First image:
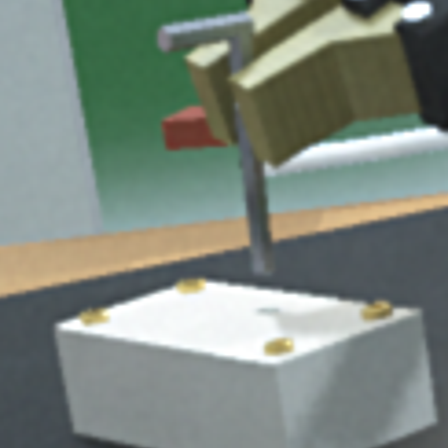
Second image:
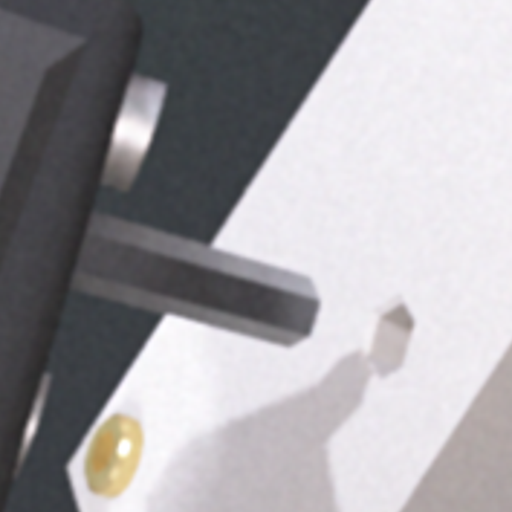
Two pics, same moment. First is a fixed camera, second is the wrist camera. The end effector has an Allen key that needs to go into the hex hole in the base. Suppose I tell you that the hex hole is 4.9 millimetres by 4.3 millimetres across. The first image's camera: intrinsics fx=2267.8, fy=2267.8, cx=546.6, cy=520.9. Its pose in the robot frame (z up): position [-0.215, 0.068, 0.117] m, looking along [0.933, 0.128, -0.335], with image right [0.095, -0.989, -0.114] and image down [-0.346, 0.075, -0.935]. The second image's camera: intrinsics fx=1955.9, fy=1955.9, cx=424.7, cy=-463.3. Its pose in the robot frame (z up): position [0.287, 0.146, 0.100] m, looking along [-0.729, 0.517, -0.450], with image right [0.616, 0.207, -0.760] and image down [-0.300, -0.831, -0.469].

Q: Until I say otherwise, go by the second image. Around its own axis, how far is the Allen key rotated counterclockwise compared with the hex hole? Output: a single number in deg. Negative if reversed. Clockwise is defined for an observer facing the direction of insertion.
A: -4

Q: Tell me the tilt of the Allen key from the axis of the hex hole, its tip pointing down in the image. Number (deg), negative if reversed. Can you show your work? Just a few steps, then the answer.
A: Tip at (303, 313)
10 mm back along its center line: (171, 275)
If it were straight, that would be at (174, 265)
The difference has a component of 10.1 px down in the image
At about 17.68 px/mm, that's 10.1 / 17.68 = 0.6 mm
Its back end leans asin(0.6 / 10) = 3° that way, so its tip points up in the image
Final answer: -3

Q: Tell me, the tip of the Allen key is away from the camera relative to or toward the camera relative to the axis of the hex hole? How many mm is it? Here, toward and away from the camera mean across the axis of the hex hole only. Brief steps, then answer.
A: The second image: tip at (303, 313), hex hole at (386, 338)
The first image: tip at (263, 271), hex hole at (267, 310)
Let g be the gap along the axis, d the offset away from the second image's camera, and s the offset downward in the second image
s ≈ 0.3 mm
In the second image it looks 5.5 mm out along the axis: 0.81 g + 0.58 d = 5.5
In the first image it looks 6.9 mm out along the axis: 0.97 g - 0.21 d - 0.1 s = 6.9
Solving: g = 7.1 mm, d = -0.4 mm
Final answer: Toward, 0.4 mm
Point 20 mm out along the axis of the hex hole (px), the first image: (249, 201)
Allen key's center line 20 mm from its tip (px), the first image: (252, 161)
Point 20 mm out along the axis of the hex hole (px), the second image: (132, 244)
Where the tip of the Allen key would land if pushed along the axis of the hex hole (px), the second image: (389, 344)
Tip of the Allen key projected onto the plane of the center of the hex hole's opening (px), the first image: (269, 309)

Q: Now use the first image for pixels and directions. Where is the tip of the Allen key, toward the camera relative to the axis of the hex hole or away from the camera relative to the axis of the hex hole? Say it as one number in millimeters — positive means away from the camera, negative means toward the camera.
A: 0.3
